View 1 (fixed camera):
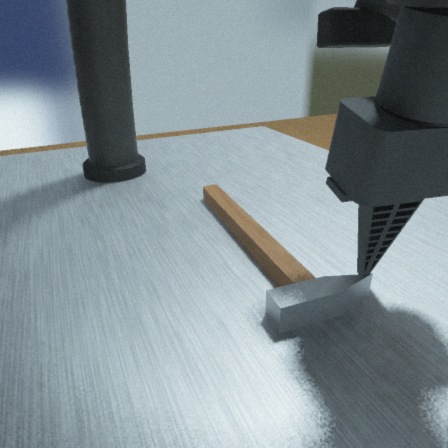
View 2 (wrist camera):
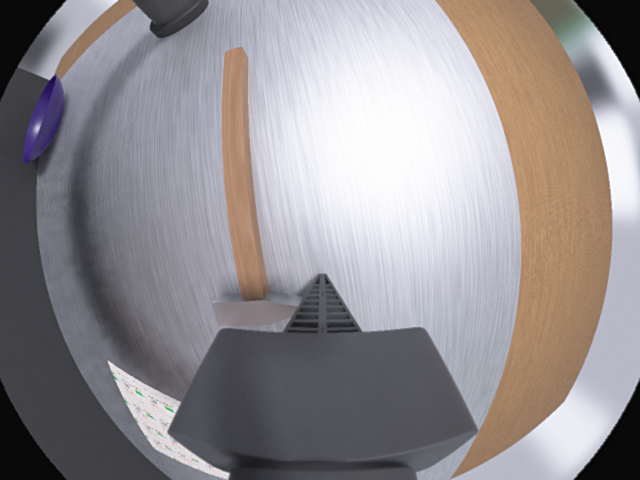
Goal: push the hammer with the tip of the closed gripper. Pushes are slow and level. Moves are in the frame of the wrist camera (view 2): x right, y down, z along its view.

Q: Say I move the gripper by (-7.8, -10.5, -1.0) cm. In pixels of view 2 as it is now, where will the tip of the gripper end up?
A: (227, 147)

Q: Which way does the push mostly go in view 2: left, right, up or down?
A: up

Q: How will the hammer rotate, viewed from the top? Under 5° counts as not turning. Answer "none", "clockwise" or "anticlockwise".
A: anticlockwise

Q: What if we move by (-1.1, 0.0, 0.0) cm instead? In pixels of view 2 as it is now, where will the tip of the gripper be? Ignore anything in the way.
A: (307, 277)

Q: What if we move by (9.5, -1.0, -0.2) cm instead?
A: (434, 262)

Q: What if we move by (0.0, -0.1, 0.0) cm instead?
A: (322, 275)

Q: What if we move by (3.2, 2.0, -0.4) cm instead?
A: (363, 302)

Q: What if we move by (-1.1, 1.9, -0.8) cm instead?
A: (307, 302)
